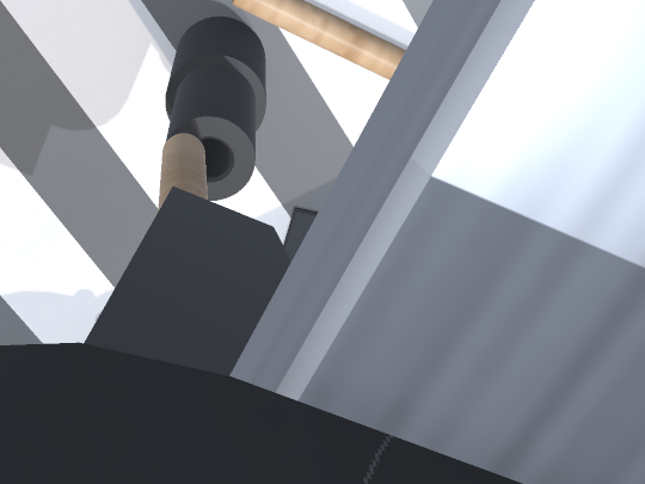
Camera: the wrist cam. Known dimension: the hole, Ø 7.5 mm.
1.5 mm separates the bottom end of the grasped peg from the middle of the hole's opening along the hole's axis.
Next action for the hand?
Tilt the grasped peg's rear end 3° left and 7° away from the camera, pivoting on its tip. Shift the grasped peg 4.5 mm right and 1.1 mm away from the camera. Then slide it straight in.
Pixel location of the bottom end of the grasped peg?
(183, 153)
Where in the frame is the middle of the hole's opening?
(209, 159)
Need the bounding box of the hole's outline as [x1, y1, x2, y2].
[187, 139, 230, 179]
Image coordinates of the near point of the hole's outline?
(212, 139)
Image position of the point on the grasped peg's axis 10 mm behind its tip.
(183, 172)
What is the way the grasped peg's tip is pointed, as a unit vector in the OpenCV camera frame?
[-0.07, -0.38, 0.92]
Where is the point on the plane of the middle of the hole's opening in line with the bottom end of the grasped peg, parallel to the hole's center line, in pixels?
(184, 150)
